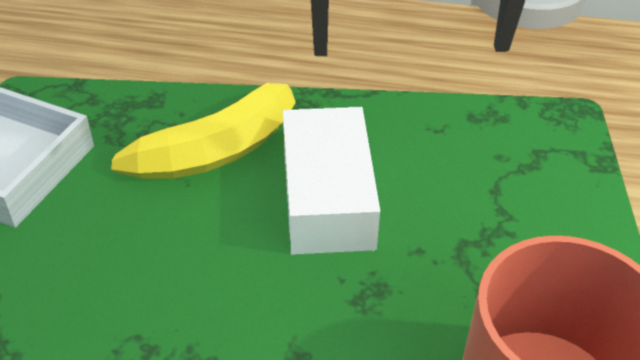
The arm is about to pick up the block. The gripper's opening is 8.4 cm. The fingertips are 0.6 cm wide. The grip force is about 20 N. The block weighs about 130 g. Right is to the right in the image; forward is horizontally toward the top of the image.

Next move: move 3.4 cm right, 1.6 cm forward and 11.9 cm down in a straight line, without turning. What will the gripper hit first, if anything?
The block
